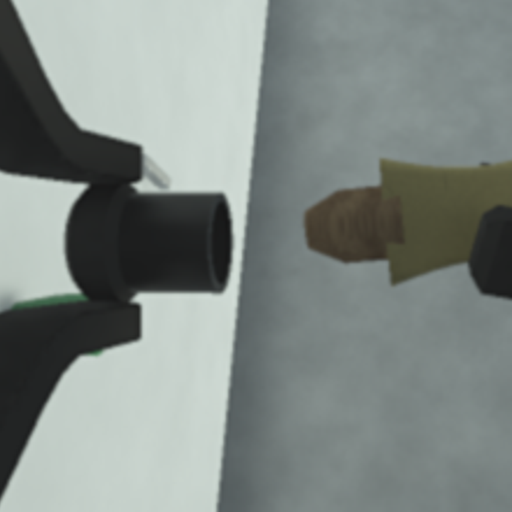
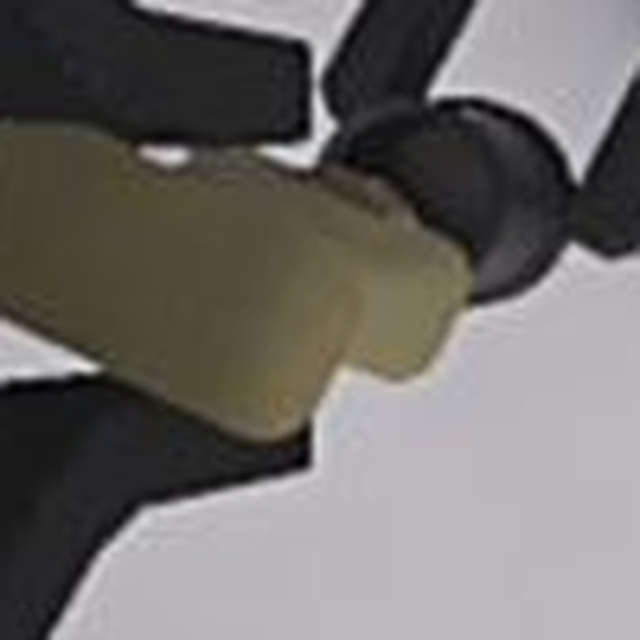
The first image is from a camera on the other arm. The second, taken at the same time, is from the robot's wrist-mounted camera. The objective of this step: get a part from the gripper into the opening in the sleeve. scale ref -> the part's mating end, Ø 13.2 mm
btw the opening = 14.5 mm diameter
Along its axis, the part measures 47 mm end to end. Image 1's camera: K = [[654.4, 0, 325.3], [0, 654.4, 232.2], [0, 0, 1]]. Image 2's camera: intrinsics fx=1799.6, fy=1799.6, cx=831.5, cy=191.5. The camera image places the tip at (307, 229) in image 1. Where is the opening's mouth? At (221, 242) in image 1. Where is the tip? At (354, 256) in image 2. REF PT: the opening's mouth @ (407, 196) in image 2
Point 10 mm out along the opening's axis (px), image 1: (279, 242)
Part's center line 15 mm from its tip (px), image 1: (391, 221)
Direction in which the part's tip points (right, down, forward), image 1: [-0.99, 0.09, 0.12]
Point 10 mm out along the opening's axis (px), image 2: (370, 193)
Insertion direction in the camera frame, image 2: [0.06, 0.03, 1.00]
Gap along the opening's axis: 14 mm
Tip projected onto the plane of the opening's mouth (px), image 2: (408, 255)
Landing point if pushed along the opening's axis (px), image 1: (228, 229)

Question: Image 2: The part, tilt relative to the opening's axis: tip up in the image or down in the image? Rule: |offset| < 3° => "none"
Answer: none

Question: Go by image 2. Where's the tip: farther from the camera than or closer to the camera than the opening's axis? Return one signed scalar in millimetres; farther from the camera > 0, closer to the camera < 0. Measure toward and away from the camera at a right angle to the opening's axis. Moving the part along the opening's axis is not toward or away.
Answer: 0

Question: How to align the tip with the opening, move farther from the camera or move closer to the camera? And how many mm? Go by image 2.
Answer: 0 mm

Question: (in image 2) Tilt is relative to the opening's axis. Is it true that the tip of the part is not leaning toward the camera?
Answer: Yes

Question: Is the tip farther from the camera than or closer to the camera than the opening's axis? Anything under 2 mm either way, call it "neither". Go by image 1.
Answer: Farther

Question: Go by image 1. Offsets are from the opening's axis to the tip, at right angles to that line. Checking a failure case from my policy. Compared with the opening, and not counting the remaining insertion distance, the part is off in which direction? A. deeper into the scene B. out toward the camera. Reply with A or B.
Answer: A
